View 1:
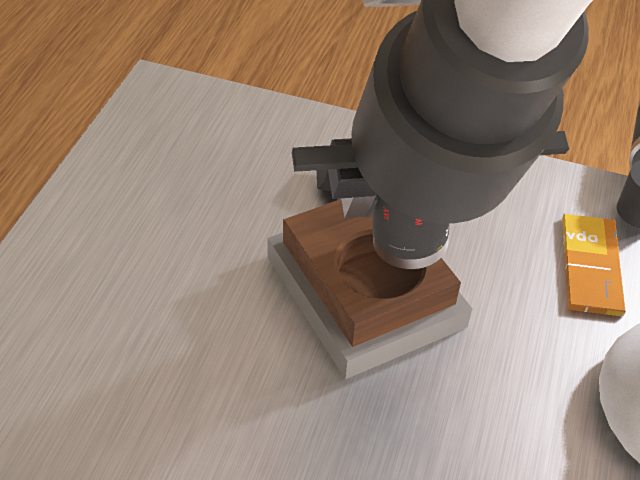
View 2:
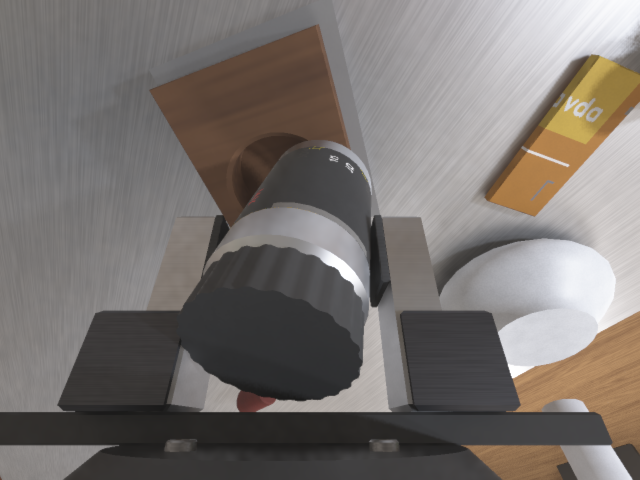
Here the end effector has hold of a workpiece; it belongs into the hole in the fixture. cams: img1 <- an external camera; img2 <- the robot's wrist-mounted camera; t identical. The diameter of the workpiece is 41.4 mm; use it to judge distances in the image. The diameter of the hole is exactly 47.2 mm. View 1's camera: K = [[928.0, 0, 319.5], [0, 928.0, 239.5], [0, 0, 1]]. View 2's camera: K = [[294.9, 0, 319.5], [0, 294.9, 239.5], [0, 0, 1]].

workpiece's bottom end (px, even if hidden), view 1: [410, 242]
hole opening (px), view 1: [380, 262]
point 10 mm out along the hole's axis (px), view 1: [381, 250]
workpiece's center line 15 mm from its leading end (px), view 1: [410, 224]
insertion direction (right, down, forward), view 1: [-0.04, 0.67, 0.74]
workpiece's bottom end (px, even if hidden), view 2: [321, 187]
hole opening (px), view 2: [283, 189]
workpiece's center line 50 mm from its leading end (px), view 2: [295, 266]
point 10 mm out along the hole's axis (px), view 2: [279, 200]
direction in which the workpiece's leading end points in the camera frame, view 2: [0.15, -0.59, 0.80]
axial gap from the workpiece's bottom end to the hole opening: 8.1 mm
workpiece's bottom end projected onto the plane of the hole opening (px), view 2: [322, 179]
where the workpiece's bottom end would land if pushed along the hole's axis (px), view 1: [408, 252]

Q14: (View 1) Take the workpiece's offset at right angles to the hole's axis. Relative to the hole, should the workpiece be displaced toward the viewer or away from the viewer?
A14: Toward the viewer

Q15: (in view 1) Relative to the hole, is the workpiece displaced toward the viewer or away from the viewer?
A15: Away from the viewer

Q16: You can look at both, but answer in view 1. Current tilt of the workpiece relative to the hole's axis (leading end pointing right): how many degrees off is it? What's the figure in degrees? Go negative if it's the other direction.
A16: 6

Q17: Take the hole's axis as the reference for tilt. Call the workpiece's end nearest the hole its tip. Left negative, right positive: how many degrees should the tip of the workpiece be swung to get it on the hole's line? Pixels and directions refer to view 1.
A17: -6°

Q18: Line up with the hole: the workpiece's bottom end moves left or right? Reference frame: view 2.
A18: left

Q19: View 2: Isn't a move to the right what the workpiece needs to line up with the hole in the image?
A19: No

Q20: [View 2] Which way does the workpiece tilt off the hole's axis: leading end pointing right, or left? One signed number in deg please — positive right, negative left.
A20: 6

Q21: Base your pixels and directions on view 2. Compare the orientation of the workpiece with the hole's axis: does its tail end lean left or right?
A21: left
